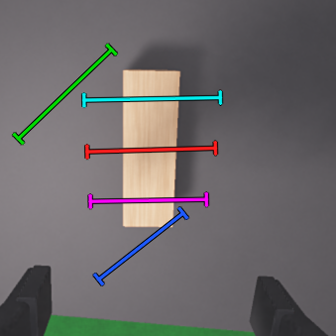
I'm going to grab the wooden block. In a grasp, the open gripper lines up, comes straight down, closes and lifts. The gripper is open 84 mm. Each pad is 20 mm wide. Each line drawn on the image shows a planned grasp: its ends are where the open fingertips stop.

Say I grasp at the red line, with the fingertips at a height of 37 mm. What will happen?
It's held firmly, and lifts cleanly.
